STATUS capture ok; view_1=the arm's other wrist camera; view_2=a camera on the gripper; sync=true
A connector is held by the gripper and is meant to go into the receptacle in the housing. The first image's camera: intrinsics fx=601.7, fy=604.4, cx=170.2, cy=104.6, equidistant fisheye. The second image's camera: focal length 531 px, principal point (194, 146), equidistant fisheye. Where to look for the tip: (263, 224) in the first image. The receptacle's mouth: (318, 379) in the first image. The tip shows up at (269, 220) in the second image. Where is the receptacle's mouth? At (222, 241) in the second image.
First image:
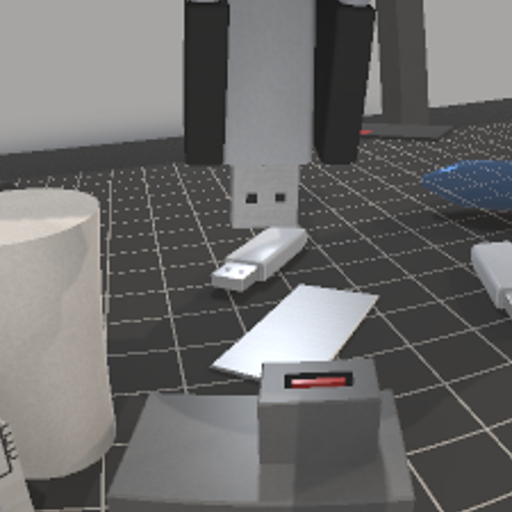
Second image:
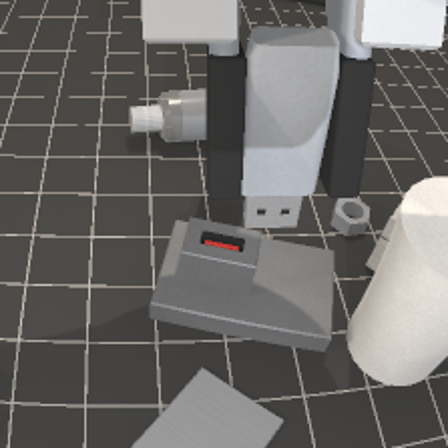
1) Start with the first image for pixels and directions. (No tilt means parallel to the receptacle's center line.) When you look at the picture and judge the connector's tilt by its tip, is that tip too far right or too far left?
The tip is too far left.
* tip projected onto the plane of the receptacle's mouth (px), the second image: (250, 284)
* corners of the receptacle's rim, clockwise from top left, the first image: (284, 373), (352, 370), (354, 385), (283, 388)
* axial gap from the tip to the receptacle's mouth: 0.026 m
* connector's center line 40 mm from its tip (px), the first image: (267, 5)
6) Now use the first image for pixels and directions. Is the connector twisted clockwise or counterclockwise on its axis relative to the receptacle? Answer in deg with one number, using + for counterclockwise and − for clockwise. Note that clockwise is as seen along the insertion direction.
11.3
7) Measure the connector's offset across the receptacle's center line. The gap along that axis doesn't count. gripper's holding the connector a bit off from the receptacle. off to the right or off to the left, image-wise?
to the left
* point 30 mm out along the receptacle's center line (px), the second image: (238, 163)
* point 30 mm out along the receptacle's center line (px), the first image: (317, 225)
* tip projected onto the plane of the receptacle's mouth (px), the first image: (268, 345)
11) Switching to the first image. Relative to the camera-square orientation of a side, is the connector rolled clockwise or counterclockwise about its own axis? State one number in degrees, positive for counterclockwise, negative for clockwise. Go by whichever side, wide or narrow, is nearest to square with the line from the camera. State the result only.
9.2
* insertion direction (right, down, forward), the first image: [0.09, 0.99, 0.13]
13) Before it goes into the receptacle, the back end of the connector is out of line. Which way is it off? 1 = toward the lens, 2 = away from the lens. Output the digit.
2
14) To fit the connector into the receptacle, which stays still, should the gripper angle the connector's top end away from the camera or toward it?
Angle the top end 2.1 degrees toward the camera.
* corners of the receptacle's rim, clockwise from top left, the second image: (202, 230), (245, 238), (243, 252), (199, 243)
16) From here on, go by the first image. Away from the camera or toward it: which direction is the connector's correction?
Toward the camera.
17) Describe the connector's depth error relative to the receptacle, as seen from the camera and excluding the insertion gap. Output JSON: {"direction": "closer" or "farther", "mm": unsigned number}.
{"direction": "farther", "mm": 13}
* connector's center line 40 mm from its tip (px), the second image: (290, 76)
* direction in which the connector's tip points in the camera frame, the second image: [0.00, 0.75, 0.66]
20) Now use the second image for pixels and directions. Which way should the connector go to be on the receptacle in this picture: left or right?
left
